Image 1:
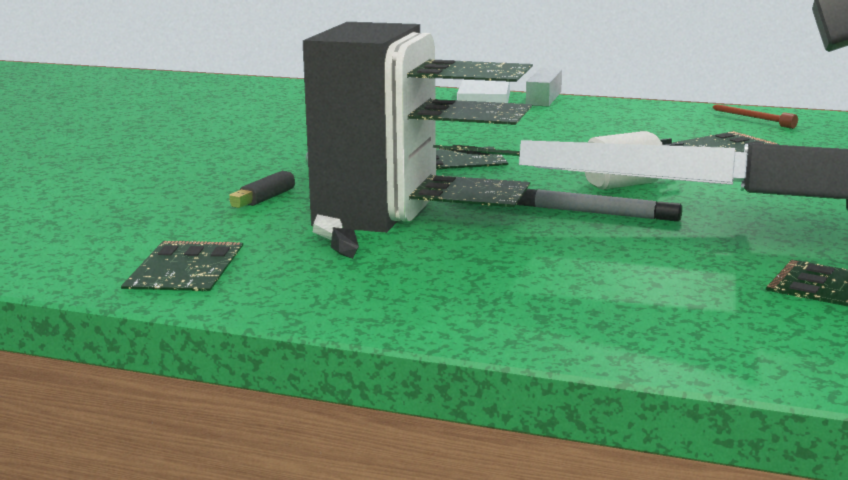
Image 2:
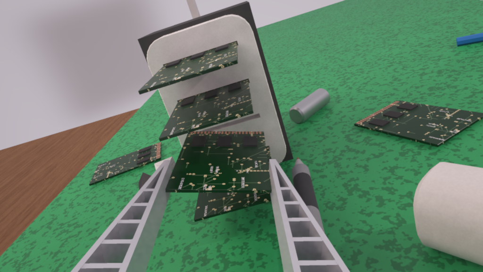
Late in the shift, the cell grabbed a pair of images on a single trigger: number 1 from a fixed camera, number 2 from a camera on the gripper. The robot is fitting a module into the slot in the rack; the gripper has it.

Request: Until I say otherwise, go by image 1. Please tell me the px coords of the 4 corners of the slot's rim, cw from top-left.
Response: [408, 155], [431, 136], [431, 140], [408, 160]

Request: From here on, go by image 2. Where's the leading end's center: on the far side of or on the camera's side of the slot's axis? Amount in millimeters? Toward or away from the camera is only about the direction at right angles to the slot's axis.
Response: 0.9 mm to the camera's side

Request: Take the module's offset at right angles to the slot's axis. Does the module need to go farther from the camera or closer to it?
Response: Farther from the camera, by 0.9 mm.

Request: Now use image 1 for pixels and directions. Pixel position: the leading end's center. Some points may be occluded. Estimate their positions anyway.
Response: [444, 148]

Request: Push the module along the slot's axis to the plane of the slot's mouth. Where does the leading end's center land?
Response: [420, 146]

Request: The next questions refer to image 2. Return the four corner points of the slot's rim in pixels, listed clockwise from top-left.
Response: [190, 134], [259, 113], [260, 117], [191, 137]

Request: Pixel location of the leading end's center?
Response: [226, 132]

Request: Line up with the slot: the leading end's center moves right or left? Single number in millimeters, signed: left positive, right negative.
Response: 0.9

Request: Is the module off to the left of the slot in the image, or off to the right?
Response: It's off to the right.

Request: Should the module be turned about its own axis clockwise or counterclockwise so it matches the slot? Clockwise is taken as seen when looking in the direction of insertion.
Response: counterclockwise

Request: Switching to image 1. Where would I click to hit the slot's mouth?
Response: [420, 148]

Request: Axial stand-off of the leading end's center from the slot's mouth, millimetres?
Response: 13.7 mm

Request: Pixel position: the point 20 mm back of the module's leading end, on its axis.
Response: [478, 150]

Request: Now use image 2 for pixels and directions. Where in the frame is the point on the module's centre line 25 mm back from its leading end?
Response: [223, 150]

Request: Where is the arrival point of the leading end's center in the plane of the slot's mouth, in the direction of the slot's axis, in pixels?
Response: [226, 124]

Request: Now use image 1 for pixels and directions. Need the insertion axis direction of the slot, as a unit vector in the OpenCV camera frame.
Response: [-0.96, -0.08, 0.27]

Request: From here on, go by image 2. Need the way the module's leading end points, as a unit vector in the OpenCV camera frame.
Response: [0.01, -0.38, 0.92]

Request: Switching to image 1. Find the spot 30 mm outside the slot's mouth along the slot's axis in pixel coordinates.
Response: [471, 151]

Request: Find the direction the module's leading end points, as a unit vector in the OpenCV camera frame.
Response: [-0.95, -0.09, 0.29]

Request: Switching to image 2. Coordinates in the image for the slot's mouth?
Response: [225, 125]

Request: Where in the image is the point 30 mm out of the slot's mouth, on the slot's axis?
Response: [223, 144]

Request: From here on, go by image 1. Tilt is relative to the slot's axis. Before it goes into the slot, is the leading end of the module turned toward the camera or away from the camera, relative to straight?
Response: away

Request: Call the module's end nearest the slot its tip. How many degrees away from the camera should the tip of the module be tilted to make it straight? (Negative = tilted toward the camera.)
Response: -2°
